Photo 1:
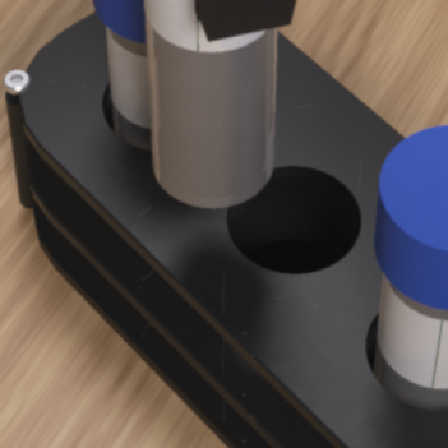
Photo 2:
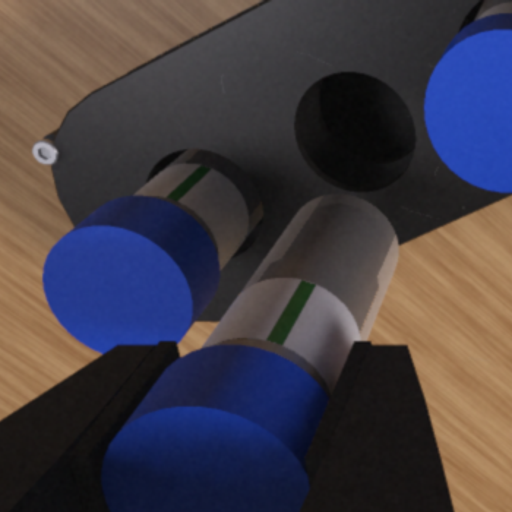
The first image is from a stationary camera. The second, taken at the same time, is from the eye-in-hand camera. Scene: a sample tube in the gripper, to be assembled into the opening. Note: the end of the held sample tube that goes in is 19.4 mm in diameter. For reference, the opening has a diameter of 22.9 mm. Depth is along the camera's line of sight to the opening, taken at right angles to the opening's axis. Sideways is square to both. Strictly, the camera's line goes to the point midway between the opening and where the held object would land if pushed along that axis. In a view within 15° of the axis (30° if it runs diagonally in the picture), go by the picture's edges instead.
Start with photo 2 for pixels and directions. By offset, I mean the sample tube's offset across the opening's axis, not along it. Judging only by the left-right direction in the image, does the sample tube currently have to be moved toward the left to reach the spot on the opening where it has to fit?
Yes

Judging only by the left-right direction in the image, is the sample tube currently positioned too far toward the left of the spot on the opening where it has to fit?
No

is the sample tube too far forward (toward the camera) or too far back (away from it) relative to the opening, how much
too far back, 11.3 mm
